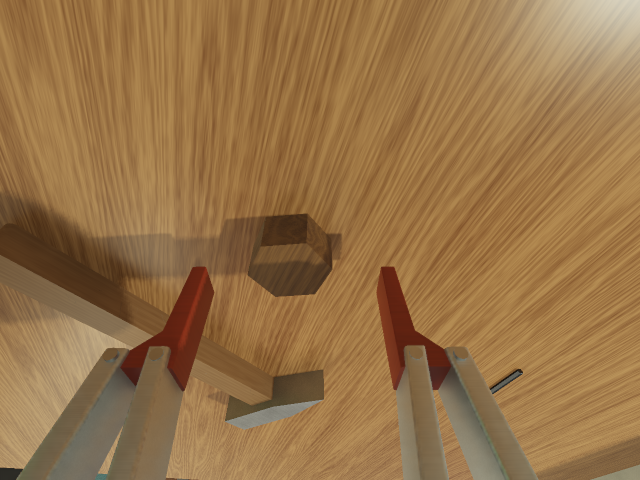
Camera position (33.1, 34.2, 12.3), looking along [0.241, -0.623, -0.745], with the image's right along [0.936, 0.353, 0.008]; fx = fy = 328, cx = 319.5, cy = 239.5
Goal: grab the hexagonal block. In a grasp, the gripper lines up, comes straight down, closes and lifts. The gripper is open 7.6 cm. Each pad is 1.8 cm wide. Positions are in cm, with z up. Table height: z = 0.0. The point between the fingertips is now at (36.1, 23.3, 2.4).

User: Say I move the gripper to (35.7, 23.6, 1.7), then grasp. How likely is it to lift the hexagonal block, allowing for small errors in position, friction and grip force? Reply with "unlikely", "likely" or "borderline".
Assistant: likely

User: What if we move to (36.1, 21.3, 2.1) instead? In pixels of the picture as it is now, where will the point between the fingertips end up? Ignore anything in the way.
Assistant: (282, 299)

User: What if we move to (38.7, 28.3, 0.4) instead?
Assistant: (390, 184)

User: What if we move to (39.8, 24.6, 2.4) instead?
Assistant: (380, 280)

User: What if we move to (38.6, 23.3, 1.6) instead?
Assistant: (344, 278)
